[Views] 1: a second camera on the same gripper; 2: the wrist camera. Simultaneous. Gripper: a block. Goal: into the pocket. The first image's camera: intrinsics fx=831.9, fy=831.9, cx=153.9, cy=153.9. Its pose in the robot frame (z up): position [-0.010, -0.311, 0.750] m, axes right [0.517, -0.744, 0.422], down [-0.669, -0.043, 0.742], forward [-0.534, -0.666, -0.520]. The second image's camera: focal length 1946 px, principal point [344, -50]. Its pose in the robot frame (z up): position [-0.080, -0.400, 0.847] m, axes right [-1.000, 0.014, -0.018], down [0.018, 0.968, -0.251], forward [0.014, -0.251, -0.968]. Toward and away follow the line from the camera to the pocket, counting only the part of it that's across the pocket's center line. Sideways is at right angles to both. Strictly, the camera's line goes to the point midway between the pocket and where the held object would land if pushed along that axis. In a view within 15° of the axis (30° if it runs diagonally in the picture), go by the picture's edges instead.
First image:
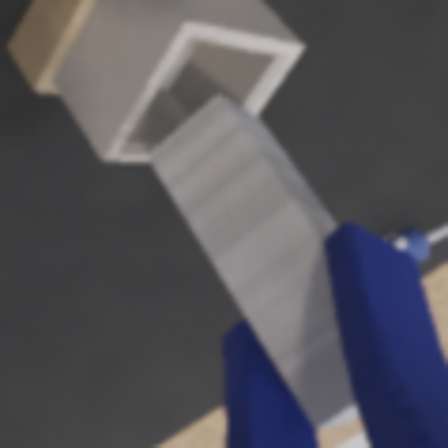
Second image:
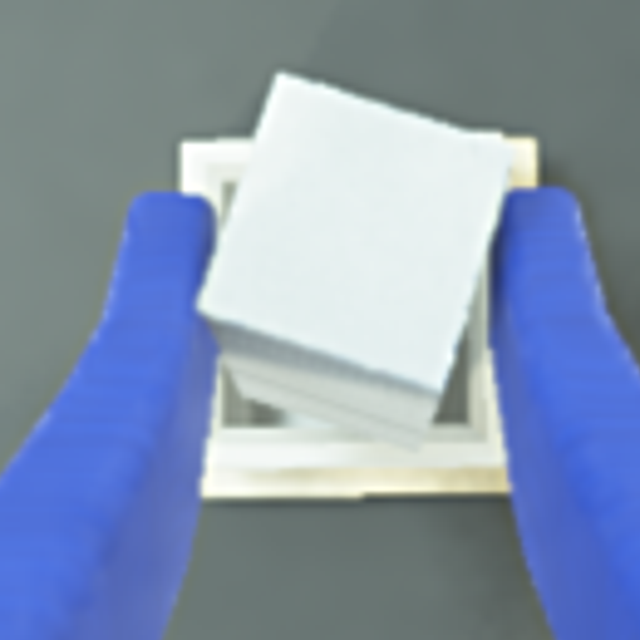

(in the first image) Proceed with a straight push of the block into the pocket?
No. Tilt the block's rear end 3.2° to the right and 6.8° toward the viewer, pivoting on its leading end. Roll it 18.6° anticlockwise, as seen from its rear end. Shift the block 0.004 m to the right. Then push it straight in.
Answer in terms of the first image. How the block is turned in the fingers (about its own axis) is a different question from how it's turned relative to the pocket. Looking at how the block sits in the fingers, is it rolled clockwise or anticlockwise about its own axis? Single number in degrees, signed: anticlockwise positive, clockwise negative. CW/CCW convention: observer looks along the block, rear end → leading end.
-18.6
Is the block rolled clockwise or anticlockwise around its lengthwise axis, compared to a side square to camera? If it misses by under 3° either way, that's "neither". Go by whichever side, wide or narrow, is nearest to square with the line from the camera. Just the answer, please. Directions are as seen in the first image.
anticlockwise
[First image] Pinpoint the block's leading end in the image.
[204, 135]
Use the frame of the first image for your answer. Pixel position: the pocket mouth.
[206, 103]
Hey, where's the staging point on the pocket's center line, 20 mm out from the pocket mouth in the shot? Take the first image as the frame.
[269, 183]
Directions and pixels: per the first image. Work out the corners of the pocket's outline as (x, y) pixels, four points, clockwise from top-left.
[192, 43], [282, 60], [217, 153], [127, 147]
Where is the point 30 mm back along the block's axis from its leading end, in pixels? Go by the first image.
[303, 284]
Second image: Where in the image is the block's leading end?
[358, 335]
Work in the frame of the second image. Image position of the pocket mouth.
[342, 298]
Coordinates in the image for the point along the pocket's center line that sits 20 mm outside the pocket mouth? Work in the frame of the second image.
[312, 279]
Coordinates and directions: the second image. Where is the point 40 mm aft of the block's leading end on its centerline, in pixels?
[358, 253]
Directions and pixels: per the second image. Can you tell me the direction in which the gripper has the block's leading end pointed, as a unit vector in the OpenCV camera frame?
[0.01, 0.32, 0.95]
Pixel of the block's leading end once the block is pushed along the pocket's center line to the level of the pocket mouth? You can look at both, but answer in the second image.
[366, 339]
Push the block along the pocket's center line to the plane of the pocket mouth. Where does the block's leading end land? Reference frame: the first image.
[185, 110]
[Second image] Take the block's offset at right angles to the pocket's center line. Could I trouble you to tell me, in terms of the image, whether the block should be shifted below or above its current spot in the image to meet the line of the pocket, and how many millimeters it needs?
Above, 4 mm
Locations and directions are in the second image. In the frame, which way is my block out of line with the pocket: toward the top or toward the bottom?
bottom
